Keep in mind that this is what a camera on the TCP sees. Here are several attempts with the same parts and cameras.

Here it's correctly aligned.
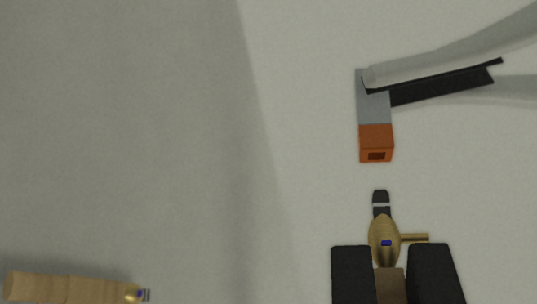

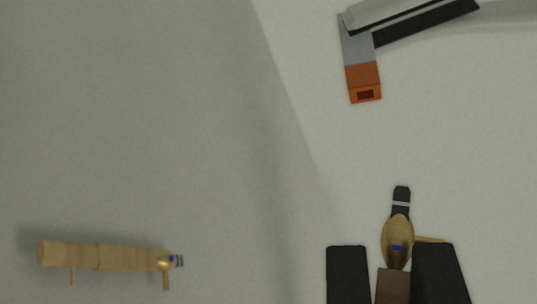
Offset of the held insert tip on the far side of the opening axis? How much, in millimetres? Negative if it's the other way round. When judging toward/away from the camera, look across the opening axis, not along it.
0.0
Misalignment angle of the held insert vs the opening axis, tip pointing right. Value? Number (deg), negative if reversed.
16
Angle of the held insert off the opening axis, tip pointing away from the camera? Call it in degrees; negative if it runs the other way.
-11
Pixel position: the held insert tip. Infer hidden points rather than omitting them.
[402, 186]
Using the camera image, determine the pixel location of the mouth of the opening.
[365, 94]
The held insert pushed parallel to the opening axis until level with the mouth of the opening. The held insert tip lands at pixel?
[384, 91]

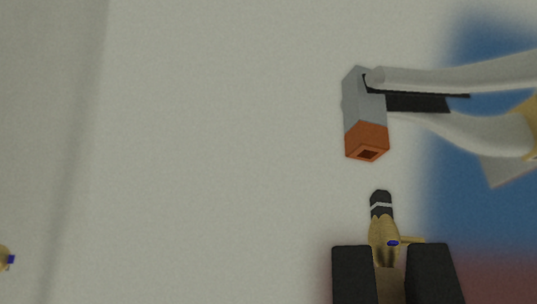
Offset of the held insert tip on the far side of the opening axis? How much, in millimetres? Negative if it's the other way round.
-0.7
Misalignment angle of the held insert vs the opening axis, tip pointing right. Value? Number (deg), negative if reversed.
0
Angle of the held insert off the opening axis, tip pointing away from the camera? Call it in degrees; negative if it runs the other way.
0
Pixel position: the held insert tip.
[379, 191]
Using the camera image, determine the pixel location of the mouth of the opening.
[367, 154]
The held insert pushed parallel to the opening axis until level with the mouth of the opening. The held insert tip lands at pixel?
[376, 152]

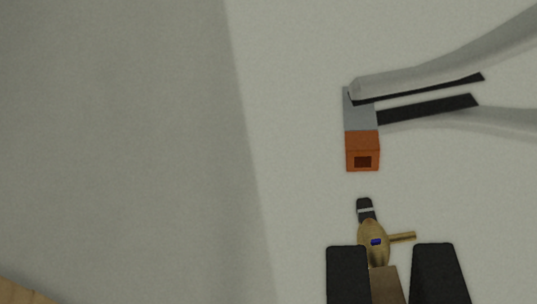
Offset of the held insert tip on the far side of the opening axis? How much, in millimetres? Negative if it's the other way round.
6.4
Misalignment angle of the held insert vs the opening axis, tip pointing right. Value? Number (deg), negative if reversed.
-8
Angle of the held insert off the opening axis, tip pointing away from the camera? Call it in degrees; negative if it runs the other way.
-3
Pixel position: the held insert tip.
[362, 200]
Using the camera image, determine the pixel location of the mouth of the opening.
[362, 162]
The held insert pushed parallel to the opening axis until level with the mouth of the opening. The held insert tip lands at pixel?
[360, 179]

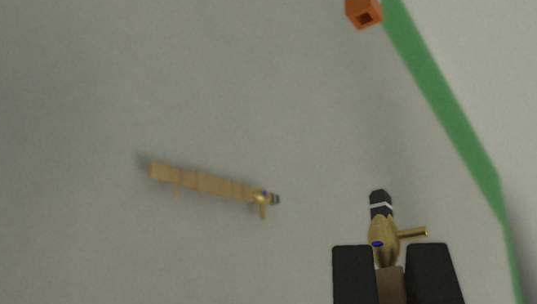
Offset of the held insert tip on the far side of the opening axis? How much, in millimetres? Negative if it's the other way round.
0.1
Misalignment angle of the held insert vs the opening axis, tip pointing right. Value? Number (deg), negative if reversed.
0
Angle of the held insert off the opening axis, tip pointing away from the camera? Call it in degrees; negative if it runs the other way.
0
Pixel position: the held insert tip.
[379, 191]
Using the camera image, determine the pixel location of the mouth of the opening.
[364, 18]
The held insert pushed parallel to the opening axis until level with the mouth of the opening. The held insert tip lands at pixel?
[364, 19]

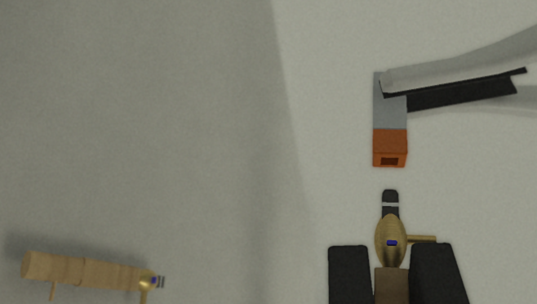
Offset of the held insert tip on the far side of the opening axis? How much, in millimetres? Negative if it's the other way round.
0.0
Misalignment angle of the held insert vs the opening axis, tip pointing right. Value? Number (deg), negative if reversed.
0
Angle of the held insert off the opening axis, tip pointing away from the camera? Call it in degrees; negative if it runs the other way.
0
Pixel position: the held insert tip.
[389, 191]
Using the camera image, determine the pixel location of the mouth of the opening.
[389, 161]
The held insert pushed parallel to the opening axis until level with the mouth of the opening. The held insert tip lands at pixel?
[389, 161]

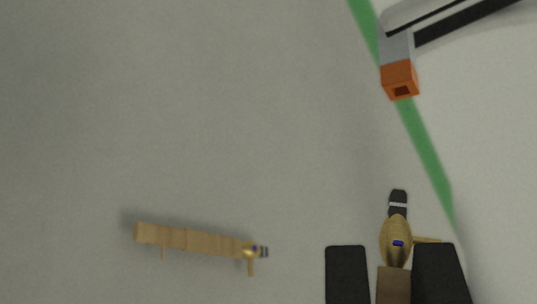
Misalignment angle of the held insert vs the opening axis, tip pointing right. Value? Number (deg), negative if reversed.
7
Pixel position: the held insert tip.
[397, 191]
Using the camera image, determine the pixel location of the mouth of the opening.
[400, 91]
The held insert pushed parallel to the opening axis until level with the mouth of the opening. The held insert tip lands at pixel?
[390, 91]

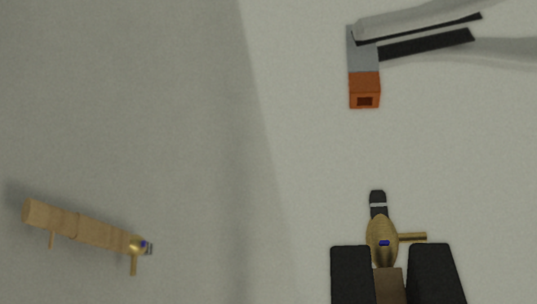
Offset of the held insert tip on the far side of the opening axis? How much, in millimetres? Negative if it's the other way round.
-0.7
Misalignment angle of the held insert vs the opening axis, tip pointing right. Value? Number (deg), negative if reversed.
-1
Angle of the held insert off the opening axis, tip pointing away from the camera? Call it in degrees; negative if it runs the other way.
-1
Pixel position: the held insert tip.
[376, 191]
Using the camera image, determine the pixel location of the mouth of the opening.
[364, 101]
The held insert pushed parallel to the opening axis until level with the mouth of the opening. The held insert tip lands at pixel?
[368, 99]
